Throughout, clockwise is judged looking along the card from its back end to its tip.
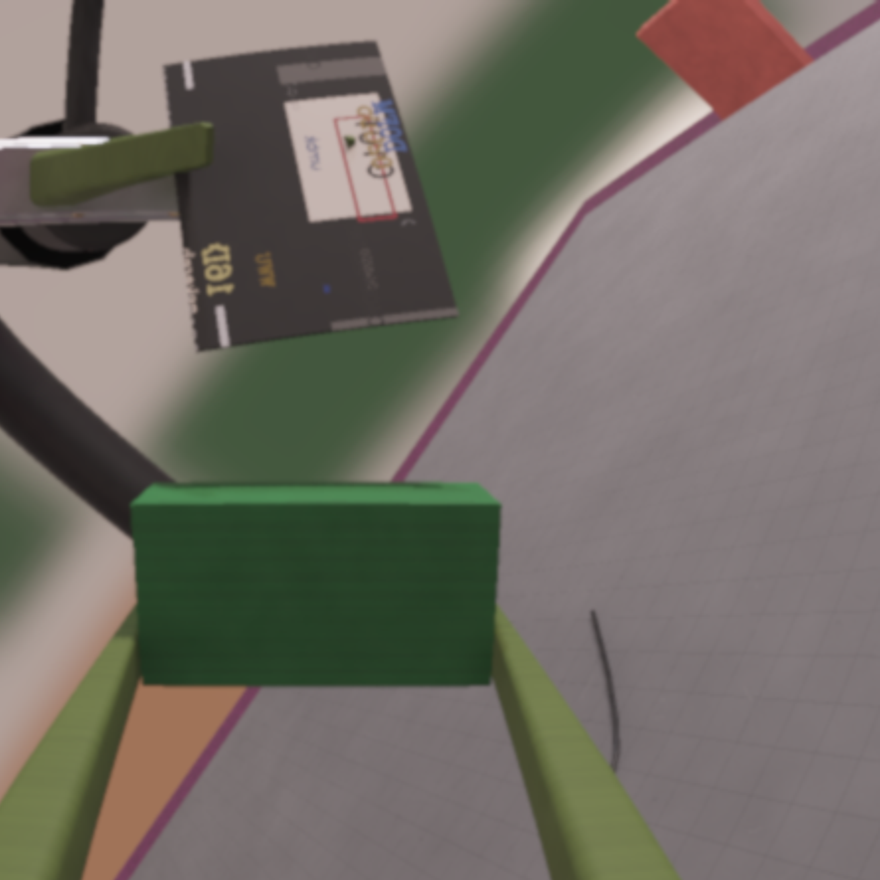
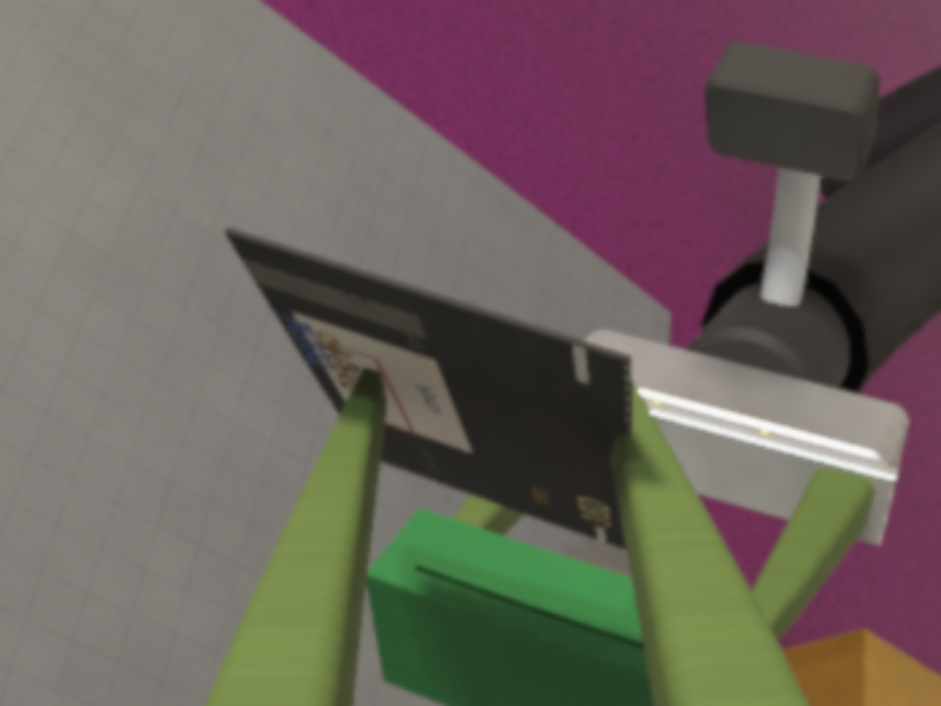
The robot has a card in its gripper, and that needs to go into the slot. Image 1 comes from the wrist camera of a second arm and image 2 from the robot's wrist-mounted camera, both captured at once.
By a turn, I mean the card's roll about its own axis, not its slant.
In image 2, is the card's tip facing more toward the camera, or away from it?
Away
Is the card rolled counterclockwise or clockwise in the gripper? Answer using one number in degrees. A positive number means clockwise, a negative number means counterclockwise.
24
